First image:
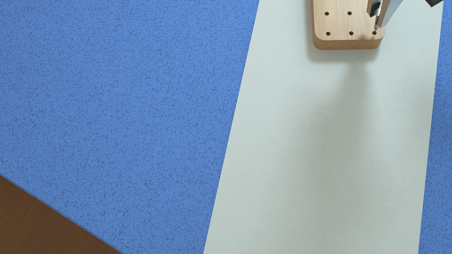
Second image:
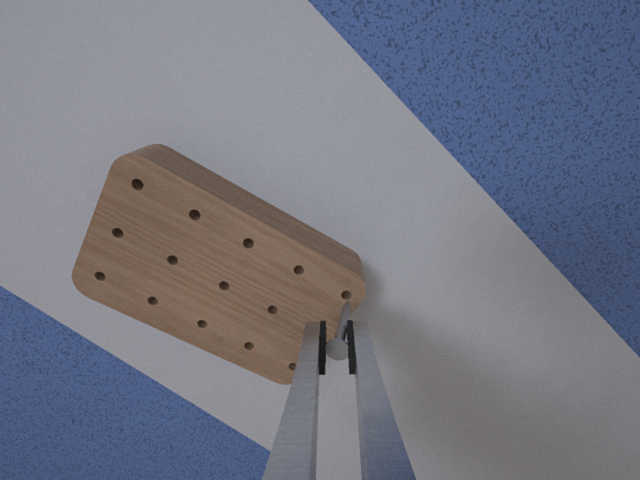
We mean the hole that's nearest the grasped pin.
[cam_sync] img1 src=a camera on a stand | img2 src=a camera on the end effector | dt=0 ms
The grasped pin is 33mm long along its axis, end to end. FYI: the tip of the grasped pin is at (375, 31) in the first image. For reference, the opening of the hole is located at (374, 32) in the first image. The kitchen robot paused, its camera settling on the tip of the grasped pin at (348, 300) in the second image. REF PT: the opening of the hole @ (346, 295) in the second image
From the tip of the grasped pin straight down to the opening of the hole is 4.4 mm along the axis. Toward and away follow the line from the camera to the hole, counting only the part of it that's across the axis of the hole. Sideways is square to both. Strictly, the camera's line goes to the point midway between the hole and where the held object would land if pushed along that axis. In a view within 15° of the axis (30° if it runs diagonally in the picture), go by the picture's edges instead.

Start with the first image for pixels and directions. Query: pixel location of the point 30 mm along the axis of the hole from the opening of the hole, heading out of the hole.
(380, 18)

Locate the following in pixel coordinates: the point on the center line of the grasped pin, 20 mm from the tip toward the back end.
(377, 20)

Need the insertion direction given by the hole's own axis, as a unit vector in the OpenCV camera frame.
[0.04, 0.34, 0.94]

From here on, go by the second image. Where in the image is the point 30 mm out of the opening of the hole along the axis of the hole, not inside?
(348, 337)

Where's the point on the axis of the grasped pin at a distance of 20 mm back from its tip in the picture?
(342, 328)

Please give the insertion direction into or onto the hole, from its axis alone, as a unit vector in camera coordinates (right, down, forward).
[0.01, -0.41, 0.91]

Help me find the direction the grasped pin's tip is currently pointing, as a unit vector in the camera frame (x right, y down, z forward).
[0.17, -0.41, 0.90]

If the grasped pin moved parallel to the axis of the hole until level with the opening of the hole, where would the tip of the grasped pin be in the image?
(347, 295)

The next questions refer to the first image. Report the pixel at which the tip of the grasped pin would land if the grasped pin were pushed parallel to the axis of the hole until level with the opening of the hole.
(374, 33)

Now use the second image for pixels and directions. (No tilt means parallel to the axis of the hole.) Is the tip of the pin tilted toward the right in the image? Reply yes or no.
yes

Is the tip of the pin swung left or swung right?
It's swung right.
